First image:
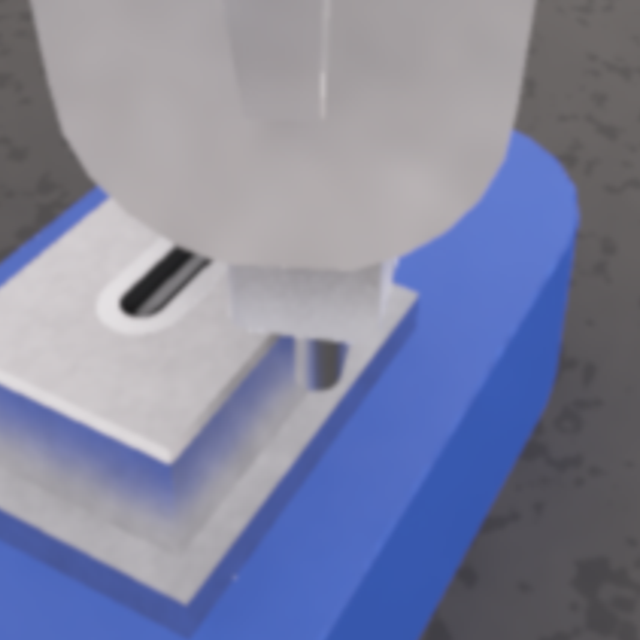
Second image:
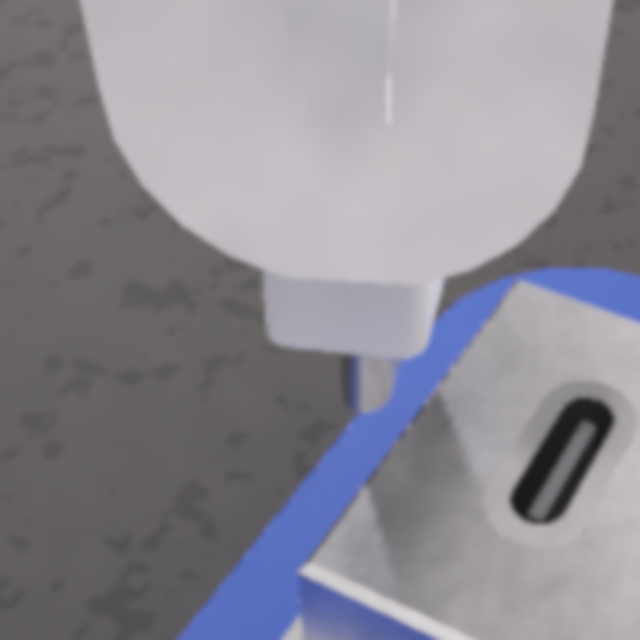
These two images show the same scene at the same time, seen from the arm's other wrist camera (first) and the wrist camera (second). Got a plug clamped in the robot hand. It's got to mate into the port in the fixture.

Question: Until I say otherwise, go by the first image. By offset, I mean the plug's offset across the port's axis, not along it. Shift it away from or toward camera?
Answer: Away
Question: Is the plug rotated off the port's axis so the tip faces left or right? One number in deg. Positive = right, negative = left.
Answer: 0
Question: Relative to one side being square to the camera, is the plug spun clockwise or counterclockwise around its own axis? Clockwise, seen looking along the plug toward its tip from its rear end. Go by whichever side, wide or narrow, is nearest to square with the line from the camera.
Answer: Clockwise
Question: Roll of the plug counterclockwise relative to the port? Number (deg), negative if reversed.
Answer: 20
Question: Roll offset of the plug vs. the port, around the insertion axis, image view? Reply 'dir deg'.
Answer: ccw 20
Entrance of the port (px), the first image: (175, 271)
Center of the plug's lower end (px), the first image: (330, 338)
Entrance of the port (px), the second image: (564, 457)
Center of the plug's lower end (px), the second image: (378, 356)
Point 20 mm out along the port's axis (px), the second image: (592, 134)
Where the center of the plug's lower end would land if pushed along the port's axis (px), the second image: (379, 367)
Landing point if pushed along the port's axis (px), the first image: (329, 349)
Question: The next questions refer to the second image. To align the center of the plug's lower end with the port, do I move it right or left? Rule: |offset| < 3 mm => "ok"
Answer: Right
